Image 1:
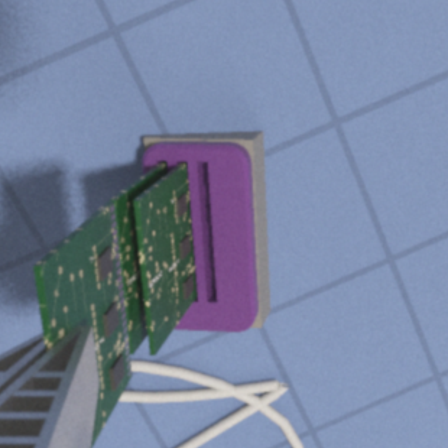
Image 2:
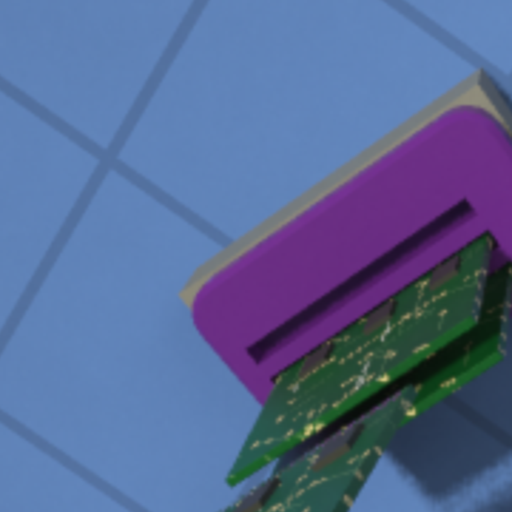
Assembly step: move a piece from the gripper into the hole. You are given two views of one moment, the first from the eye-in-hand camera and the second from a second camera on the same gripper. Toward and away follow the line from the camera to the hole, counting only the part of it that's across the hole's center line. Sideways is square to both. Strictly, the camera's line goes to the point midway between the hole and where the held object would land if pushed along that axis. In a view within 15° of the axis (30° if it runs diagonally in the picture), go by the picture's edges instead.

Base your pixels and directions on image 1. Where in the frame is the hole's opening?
x=207, y=234

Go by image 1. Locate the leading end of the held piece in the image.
x=120, y=292

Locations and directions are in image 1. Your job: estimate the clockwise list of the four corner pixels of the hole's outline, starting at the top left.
x=196, y=161, x=207, y=161, x=217, y=302, x=207, y=302

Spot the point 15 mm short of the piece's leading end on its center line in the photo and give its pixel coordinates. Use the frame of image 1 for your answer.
x=104, y=313

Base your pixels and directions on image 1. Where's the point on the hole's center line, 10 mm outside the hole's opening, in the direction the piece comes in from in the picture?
x=199, y=243

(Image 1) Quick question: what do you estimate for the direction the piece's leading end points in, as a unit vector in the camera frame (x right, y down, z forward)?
[0.00, -0.37, 0.93]

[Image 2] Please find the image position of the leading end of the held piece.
x=278, y=478

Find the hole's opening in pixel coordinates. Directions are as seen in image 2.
x=359, y=282

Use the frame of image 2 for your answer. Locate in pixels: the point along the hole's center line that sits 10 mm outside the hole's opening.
x=352, y=299

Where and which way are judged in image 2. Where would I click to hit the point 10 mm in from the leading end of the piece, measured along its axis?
x=259, y=504

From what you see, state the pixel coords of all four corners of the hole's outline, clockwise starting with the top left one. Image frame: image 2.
x=244, y=349, x=465, y=197, x=477, y=214, x=257, y=365

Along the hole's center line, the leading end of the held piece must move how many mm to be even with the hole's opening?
70 mm

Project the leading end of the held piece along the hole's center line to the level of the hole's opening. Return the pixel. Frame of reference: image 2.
x=347, y=321

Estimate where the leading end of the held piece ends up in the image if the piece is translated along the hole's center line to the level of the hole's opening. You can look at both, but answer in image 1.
x=193, y=216

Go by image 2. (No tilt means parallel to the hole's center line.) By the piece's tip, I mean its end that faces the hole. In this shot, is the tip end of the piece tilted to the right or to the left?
It's tilted to the right.

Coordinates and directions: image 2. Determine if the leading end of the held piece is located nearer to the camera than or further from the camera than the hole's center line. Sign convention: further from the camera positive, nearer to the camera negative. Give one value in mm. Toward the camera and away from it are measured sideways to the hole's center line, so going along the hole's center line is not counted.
8

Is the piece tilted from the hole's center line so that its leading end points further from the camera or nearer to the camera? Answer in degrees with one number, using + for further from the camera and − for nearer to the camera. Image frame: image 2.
1

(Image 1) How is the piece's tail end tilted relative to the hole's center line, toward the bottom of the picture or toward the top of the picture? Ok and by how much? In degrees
2 deg up
